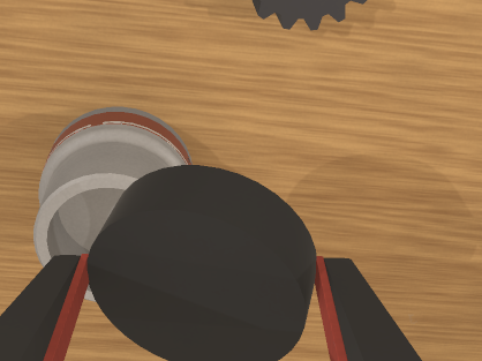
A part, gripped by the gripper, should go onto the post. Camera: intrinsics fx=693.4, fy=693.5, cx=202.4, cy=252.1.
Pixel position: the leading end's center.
(211, 251)
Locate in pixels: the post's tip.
(110, 244)
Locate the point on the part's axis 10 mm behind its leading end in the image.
(197, 287)
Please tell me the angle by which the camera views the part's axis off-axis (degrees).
45°
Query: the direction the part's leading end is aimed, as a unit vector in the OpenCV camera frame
[0.27, -0.66, 0.70]
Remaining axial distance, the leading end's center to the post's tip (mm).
30 mm
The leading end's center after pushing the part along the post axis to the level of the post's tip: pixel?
(206, 182)
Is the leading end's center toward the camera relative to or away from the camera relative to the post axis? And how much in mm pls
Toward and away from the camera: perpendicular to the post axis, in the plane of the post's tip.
Toward, 18 mm
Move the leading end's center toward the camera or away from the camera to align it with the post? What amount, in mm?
Away, 18 mm
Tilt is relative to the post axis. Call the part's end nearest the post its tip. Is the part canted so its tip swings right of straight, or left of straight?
Right
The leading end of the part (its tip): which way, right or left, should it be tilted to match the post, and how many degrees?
Left, 16°
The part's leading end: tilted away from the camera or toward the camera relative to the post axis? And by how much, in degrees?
Toward, 12°
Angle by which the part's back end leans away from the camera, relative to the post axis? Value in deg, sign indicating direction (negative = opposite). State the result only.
+12
